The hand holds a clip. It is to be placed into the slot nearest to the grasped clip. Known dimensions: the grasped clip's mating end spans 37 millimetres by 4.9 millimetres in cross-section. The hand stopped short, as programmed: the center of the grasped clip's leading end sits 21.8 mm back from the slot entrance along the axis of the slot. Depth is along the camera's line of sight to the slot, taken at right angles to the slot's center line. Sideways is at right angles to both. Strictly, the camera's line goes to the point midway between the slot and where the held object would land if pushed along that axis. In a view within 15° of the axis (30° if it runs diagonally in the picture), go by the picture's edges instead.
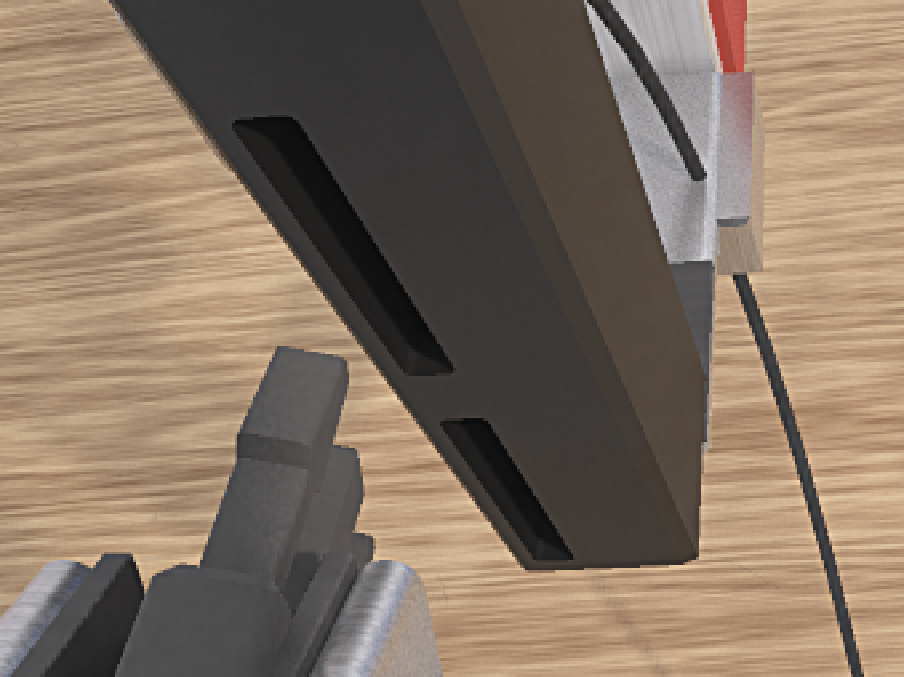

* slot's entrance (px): [358, 264]
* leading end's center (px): [332, 462]
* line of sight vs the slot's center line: 55°
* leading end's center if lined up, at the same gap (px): [311, 476]
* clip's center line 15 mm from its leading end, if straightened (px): [294, 638]

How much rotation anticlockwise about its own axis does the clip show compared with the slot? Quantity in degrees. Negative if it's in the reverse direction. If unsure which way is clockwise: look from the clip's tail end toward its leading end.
-19

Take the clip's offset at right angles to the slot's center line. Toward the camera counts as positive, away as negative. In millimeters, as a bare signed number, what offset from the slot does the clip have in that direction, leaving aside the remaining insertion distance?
3.1

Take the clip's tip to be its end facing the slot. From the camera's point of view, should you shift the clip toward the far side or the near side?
The far side
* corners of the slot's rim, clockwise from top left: [226, 120], [294, 114], [458, 373], [406, 377]
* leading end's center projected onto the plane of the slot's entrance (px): [377, 248]

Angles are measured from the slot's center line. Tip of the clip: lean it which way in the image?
Left

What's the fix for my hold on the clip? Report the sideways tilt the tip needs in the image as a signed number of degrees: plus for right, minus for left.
-5°

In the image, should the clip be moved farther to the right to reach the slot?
No

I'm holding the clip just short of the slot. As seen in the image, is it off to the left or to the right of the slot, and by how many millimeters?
To the right, 1.4 mm
